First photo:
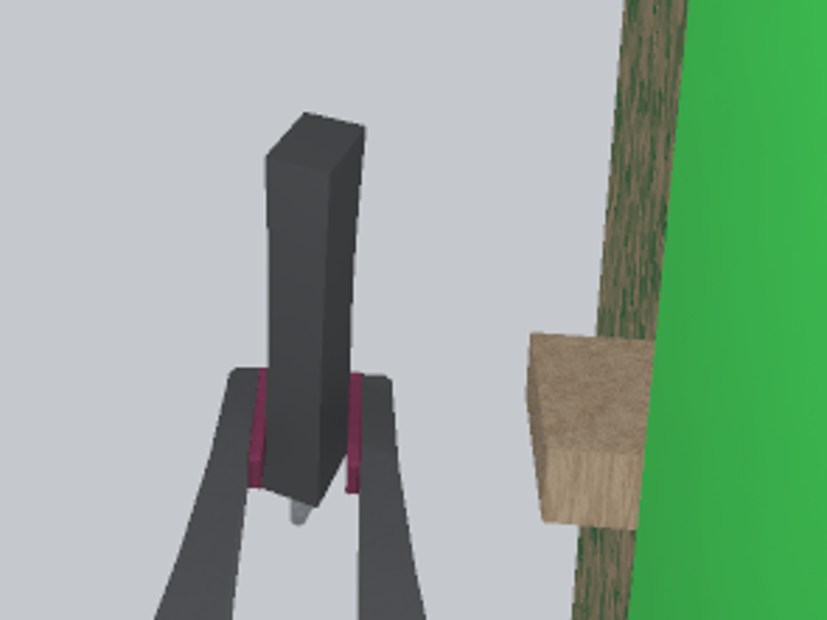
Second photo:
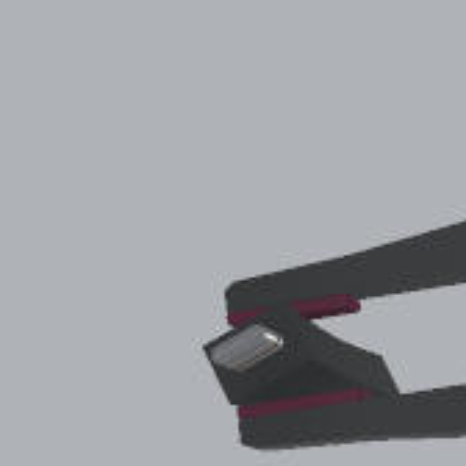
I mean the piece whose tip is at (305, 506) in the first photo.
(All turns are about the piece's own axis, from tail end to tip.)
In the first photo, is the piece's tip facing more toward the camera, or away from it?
away
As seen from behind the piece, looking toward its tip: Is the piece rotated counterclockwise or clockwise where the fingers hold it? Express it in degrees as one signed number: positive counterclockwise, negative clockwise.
-20
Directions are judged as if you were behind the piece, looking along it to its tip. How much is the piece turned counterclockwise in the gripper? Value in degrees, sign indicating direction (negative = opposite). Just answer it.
-20
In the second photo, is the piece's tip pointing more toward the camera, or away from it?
toward
